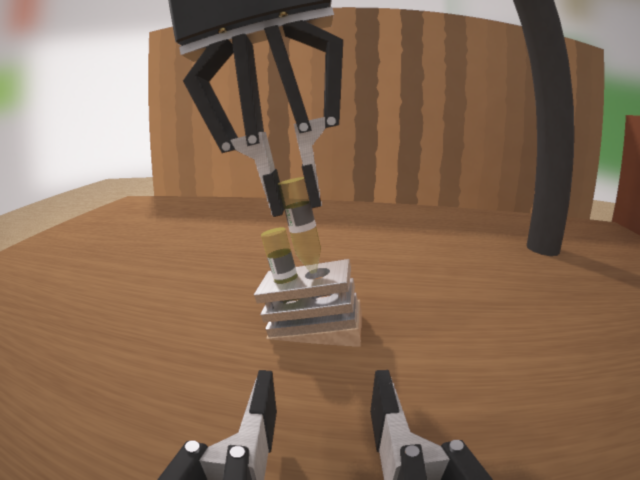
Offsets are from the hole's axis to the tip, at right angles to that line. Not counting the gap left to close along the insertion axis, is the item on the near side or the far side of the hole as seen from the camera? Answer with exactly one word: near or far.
near
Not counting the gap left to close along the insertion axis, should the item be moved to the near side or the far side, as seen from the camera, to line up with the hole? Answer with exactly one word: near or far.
far
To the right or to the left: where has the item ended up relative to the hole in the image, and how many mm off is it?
To the left, 2.1 mm
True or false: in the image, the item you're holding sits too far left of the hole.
True
